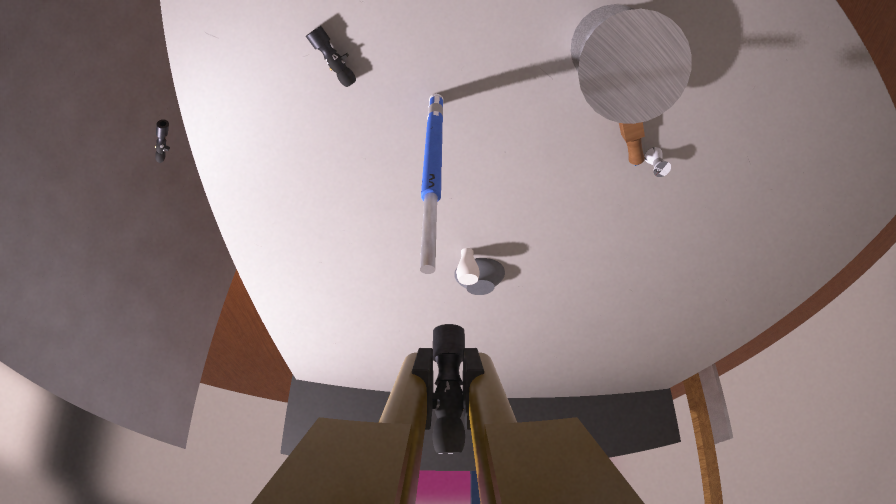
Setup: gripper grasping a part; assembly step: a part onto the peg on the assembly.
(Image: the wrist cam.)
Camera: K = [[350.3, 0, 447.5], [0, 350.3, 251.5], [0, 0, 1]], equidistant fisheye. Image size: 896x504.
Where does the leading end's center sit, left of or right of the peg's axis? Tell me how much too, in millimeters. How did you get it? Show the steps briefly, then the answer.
Leading end at (448, 330), peg at (427, 269)
Gap along the axis ≈ 25.4 mm
Pushed straight on, it lands at (448, 278)
Its miss has a component of 21.3 px right
Scale that way ≈ 2.3 px/mm
Offset = 21.3 / 2.3 = 9.3 mm
Answer: 9.3 mm right
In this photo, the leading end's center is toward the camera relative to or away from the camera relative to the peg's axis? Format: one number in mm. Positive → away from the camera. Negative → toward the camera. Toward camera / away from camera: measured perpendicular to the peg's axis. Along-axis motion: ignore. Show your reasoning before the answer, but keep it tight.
Leading end at (448, 330), peg at (427, 269)
Gap along the axis ≈ 25.4 mm
Pushed straight on, it lands at (448, 278)
Its miss has a component of 8.6 px away from the camera
Scale that way ≈ 1.31 px/mm
Offset = 8.6 / 1.31 = 6.6 mm
Answer: 6.6
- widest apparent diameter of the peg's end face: 16 px
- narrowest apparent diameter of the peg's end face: 9 px
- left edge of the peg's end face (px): (419, 269)
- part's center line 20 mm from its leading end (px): (448, 377)
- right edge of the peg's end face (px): (435, 269)
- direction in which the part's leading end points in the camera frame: [0.00, -0.79, 0.62]
